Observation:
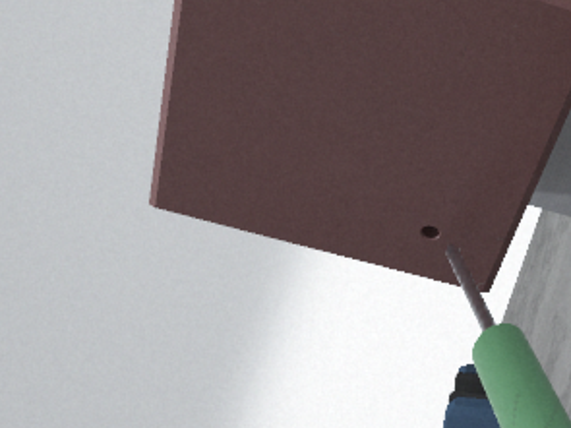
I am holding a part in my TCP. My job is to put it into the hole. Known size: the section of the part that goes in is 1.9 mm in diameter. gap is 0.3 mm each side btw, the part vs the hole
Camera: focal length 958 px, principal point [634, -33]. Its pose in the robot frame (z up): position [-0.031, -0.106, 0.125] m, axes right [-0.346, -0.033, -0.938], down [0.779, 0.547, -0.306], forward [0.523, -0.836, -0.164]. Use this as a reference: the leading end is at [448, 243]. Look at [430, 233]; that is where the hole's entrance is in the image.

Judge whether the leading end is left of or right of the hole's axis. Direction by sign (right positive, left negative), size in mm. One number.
+3

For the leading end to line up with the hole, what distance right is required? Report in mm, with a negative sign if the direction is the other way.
-3

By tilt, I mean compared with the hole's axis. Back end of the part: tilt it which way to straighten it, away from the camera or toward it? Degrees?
Away from the camera, 28°

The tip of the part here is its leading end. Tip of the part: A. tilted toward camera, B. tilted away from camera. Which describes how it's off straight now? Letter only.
B

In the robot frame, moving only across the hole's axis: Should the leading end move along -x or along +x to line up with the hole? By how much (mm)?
+x, 1 mm

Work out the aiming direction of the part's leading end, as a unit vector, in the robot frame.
[0.47, -0.84, 0.27]

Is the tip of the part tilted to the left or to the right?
The tip is tilted to the left.

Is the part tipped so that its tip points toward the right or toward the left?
Its tip points toward the left.

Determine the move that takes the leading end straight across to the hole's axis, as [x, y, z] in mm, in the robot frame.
[0.6, 0.0, 2.9]

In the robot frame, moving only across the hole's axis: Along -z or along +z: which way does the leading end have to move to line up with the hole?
+z

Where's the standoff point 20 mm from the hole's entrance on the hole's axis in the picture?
[397, 353]

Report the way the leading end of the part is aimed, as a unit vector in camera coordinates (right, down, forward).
[-0.38, -0.17, 0.91]

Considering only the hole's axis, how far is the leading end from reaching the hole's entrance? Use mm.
1 mm

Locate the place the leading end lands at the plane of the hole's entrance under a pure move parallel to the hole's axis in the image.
[450, 235]
